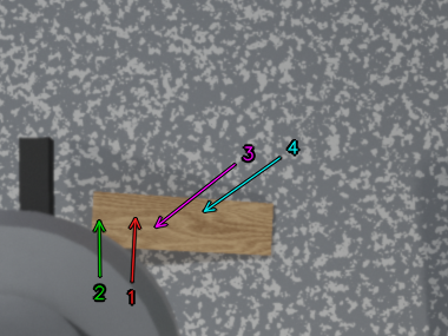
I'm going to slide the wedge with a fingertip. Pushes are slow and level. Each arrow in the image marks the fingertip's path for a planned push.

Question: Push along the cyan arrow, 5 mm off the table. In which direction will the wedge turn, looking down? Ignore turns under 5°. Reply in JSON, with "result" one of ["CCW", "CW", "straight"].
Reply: {"result": "CW"}
